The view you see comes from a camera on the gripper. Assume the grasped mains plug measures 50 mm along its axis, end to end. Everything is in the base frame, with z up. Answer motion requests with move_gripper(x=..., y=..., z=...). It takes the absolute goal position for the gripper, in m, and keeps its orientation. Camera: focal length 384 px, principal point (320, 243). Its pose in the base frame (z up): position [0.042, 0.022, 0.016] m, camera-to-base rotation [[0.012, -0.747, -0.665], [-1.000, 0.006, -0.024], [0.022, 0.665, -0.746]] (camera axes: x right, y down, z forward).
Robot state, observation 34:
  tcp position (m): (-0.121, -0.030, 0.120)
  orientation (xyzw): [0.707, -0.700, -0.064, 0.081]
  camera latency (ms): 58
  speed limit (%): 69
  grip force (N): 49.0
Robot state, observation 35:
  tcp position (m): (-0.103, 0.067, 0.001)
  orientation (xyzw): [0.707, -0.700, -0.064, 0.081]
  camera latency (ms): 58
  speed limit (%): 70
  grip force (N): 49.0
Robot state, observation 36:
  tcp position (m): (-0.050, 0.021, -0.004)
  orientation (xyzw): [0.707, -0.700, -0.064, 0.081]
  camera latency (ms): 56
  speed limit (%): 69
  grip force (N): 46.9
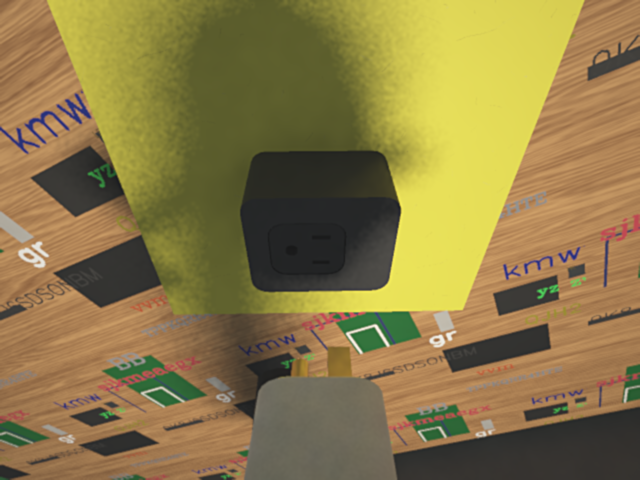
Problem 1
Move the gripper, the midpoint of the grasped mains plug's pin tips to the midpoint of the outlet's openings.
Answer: move_gripper(x=-0.046, y=0.025, z=-0.049)
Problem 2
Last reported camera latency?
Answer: 56 ms
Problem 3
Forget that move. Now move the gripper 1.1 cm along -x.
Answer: move_gripper(x=-0.061, y=0.021, z=-0.004)
